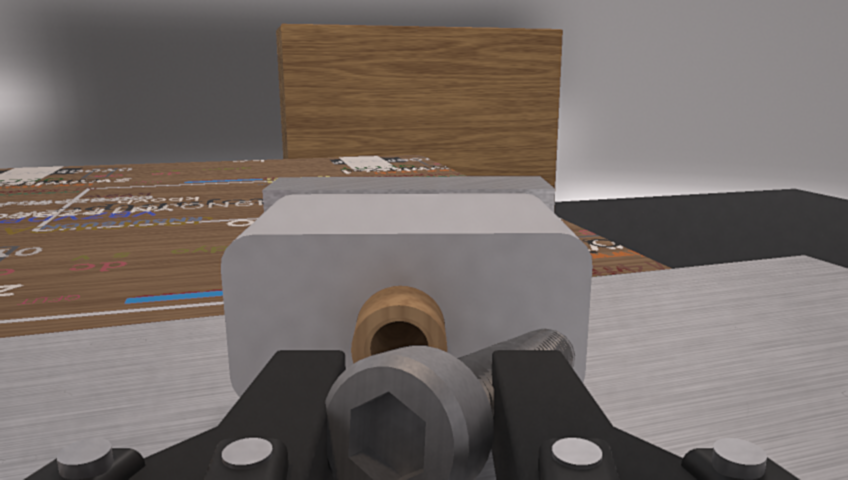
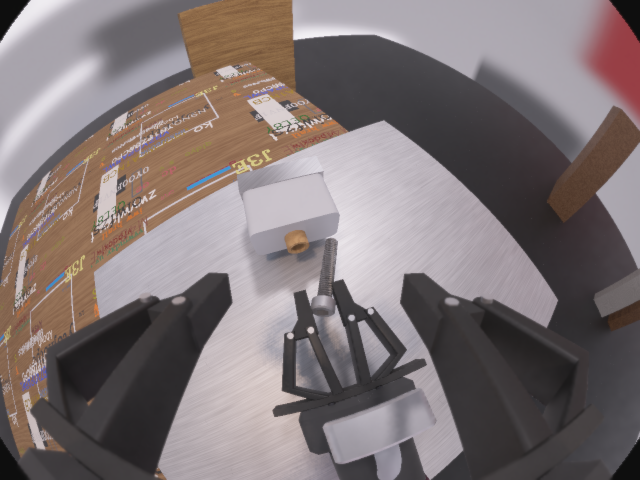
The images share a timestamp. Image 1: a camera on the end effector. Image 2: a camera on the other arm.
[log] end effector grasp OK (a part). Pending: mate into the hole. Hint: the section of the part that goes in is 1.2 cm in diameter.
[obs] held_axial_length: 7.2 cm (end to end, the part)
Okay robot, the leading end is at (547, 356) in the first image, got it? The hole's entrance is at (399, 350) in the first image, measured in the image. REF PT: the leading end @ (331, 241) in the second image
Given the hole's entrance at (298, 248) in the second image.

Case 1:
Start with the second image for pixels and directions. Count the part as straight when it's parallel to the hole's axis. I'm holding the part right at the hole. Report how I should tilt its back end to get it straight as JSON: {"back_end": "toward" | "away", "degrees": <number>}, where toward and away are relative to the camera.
{"back_end": "away", "degrees": 19.9}
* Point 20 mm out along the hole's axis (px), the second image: (304, 267)
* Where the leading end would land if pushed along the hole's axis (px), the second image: (330, 239)
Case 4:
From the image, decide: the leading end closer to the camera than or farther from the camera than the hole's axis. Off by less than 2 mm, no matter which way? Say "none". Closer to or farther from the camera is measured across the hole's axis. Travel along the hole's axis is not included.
Farther
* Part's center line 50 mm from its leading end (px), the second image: (325, 287)
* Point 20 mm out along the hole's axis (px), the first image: (396, 394)
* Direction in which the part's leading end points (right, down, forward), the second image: [0.13, -0.72, 0.69]
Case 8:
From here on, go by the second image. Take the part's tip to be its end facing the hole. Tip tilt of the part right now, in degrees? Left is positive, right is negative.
-22.3°
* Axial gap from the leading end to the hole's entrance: 2.8 mm
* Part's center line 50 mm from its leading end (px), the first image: (460, 401)
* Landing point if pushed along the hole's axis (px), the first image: (545, 350)
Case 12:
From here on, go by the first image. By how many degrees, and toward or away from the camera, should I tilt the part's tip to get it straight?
20.8 degrees, toward the camera.
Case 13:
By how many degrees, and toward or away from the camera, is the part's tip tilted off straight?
20.8 degrees, away from the camera.
